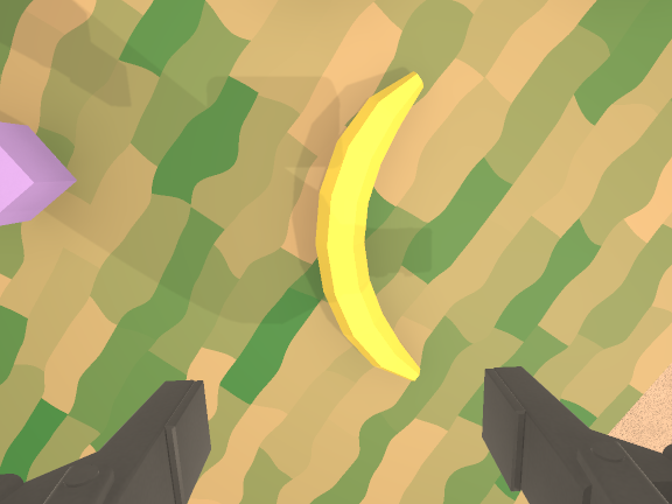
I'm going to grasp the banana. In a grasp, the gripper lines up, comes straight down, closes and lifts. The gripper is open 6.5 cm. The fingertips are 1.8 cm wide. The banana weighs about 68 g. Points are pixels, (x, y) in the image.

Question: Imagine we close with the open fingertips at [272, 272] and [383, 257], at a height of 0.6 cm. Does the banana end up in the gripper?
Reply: Yes
